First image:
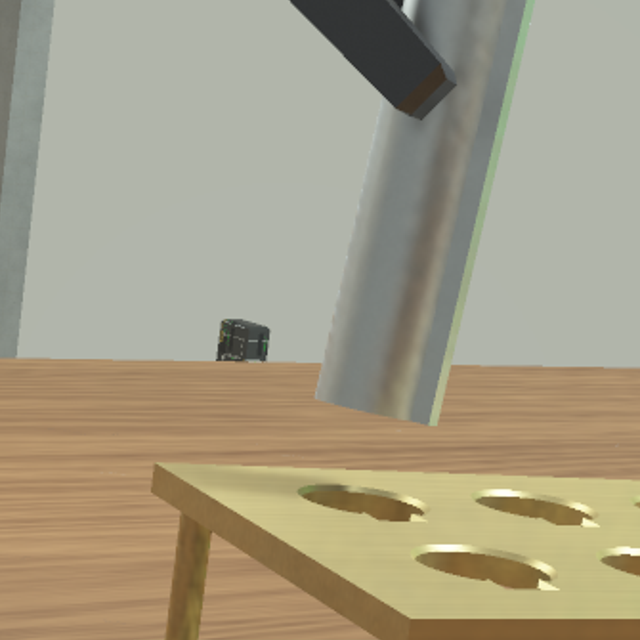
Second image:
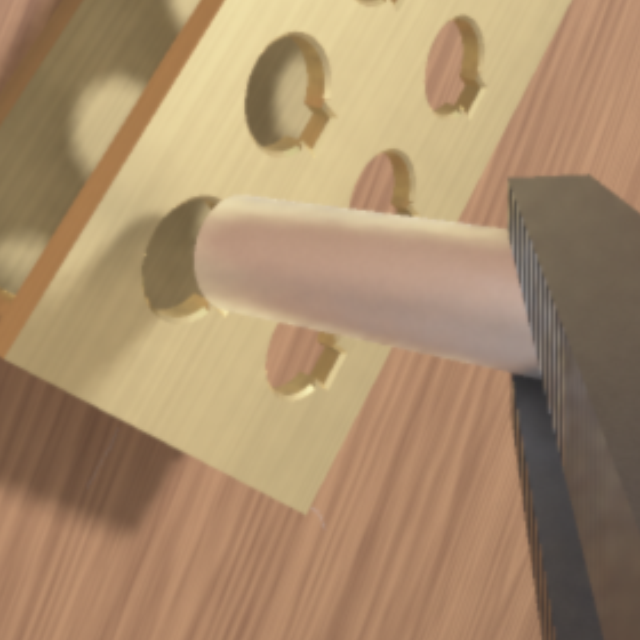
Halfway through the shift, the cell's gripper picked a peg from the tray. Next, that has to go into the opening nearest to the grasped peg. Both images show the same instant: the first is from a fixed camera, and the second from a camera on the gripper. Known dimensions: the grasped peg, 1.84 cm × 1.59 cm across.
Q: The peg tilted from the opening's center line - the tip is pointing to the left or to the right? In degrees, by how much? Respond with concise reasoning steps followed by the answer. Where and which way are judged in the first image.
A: Tip at (366, 409)
50 mm back along its center line: (442, 75)
If it were straight, that would be at (414, 68)
The difference has a component of 29.3 px to the right
At about 6.93 px/mm, that's 29.3 / 6.93 = 4.2 mm
Its tail end leans asin(4.2 / 50) = 5° that way, so its tip points to the left
=> left, 5°
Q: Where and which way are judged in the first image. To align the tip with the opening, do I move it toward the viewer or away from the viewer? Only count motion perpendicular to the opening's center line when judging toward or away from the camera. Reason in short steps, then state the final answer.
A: The first image: tip at (366, 409), opening at (363, 500)
The second image: tip at (236, 252), opening at (194, 260)
Let g be the gap along the axis, d the offset away from the first image's camera, and s the offset to the right in the first image
s ≈ -1.4 mm
In the first image it looks 13.2 mm out along the axis: 0.98 g + 0.2 d = 13.2
In the second image it looks 4.9 mm out along the axis: 0.73 g - 0.52 d + 0.44 s = 4.9
Solving: g = 12.2 mm, d = 6.5 mm
=> toward
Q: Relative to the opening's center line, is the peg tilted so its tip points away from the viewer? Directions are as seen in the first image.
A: no
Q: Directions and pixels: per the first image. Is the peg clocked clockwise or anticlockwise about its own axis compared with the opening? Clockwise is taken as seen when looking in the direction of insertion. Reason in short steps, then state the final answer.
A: Across its tip, its midline runs from (309, 396) to (424, 424)
Matched to the opening, that would run from (338, 401) to (396, 419)
So it's rolled about 42° anticlockwise
=> anticlockwise
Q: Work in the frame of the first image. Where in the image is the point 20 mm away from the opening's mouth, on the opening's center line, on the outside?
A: (382, 365)
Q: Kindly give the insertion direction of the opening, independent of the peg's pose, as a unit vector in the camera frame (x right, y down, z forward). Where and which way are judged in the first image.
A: [-0.13, 0.97, 0.19]
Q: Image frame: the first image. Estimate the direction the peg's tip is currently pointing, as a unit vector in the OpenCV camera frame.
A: [-0.22, 0.97, 0.08]
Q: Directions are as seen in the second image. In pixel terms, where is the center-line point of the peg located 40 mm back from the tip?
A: (493, 297)
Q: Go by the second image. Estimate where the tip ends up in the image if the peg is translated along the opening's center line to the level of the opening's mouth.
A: (175, 230)
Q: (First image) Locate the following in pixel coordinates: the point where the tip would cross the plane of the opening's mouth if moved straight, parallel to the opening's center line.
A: (355, 490)
